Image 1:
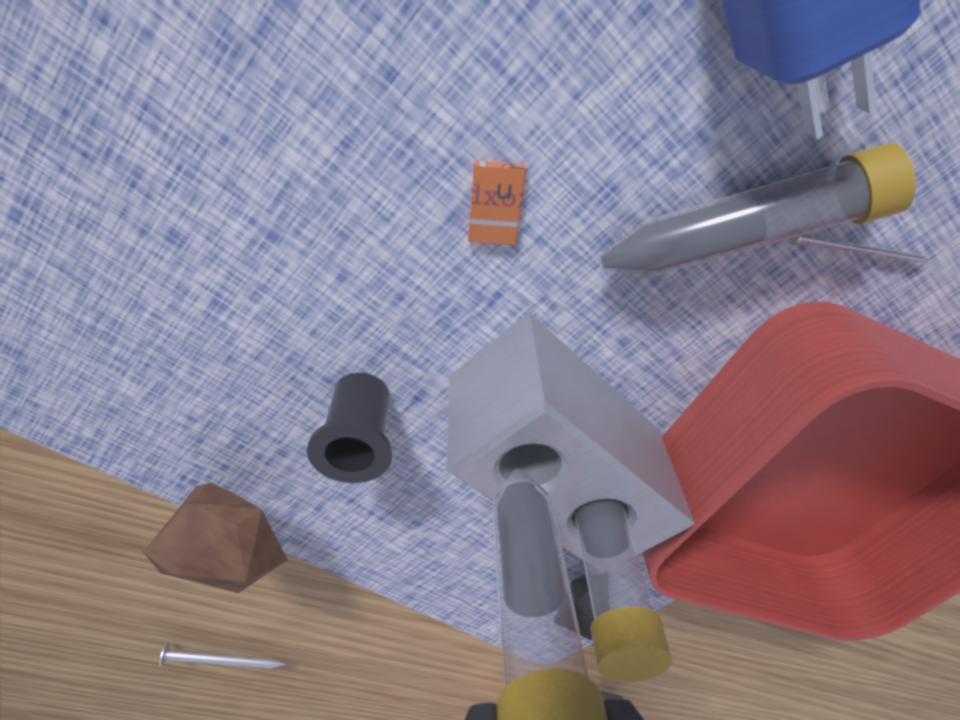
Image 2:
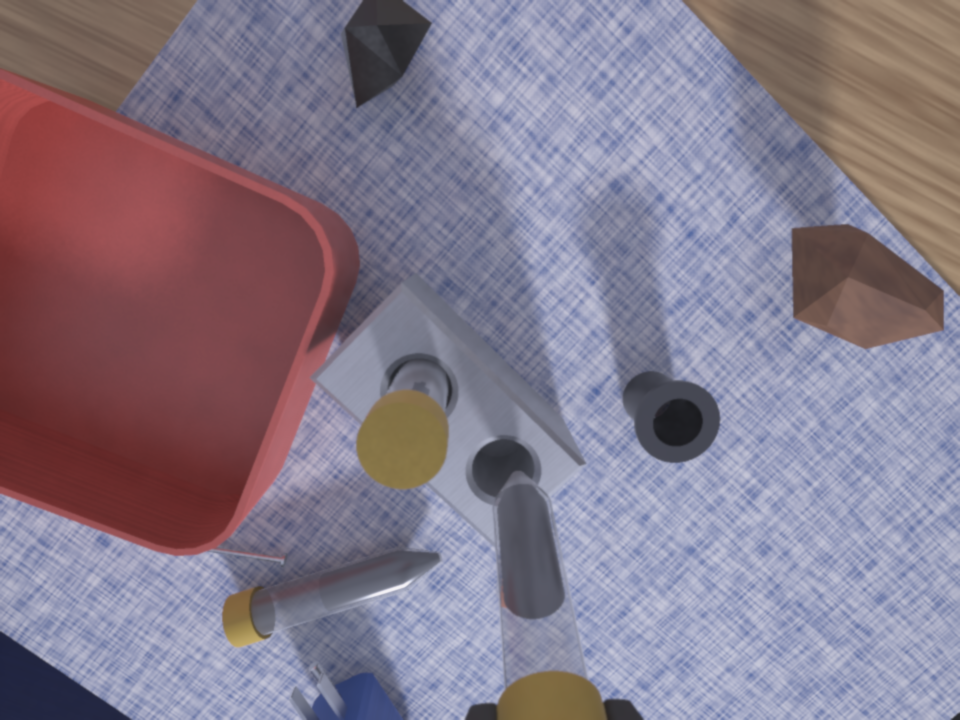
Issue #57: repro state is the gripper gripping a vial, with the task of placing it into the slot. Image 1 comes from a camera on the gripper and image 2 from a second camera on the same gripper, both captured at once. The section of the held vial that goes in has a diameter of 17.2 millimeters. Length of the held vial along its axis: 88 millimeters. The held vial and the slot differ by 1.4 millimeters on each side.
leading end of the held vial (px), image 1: (517,474)
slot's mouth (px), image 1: (531,470)
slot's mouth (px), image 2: (503,471)
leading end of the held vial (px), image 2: (517,476)
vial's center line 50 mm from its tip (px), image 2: (535,602)
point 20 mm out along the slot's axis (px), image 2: (507,498)
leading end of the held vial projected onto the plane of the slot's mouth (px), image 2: (517,473)
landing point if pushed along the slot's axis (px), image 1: (517,469)
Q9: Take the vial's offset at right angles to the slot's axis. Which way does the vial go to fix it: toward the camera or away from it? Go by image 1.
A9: Away from the camera, 1.3 mm.
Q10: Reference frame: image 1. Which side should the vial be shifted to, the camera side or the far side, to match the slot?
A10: The far side, 1.3 mm.
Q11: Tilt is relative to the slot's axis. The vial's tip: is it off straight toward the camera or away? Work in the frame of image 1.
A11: Away, by 13°.
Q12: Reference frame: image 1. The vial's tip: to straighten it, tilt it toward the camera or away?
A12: Toward, by 13°.
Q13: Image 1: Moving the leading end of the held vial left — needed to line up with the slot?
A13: no
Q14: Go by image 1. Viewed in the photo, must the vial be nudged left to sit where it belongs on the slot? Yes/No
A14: No
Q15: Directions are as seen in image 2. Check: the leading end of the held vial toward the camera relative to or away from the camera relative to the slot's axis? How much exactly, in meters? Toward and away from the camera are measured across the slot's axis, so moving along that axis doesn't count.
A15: away, 0.0015 m
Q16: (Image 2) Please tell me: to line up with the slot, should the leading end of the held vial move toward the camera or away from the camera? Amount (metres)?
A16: toward, 0.0015 m
